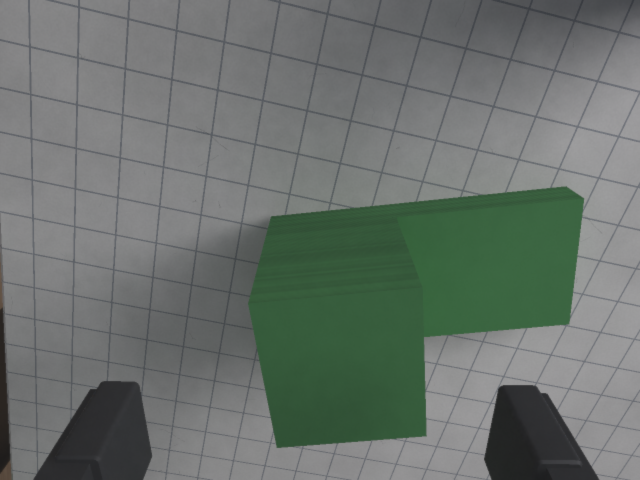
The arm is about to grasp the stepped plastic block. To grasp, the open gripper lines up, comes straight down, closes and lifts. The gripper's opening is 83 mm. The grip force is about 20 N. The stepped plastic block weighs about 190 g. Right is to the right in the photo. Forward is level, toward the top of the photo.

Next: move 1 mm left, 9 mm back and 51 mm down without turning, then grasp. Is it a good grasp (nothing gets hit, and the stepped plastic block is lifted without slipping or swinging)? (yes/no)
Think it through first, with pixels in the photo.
Open fingertips: (196, 328) and (436, 331)
Their height above the table: 38 mm
Way in: clear.
The fingers overlap it by 27 mm from their tips.
Width at the pads: 48 mm
Once gripped, the pads press on it head-on.
Weight: about 190 g
Center of mass: (376, 301), 15 mm horizontally from the middle of where it's gripped
The pads can hold that.
Answer: yes

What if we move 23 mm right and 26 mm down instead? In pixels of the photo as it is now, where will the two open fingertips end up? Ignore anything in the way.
(256, 354) and (543, 357)

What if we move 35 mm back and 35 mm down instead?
(196, 421) and (442, 424)

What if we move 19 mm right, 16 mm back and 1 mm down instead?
(230, 465) and (552, 468)

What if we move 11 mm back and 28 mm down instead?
(183, 378) and (455, 381)

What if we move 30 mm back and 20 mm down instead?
(182, 448) and (455, 451)

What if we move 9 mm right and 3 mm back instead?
(187, 431) and (527, 434)
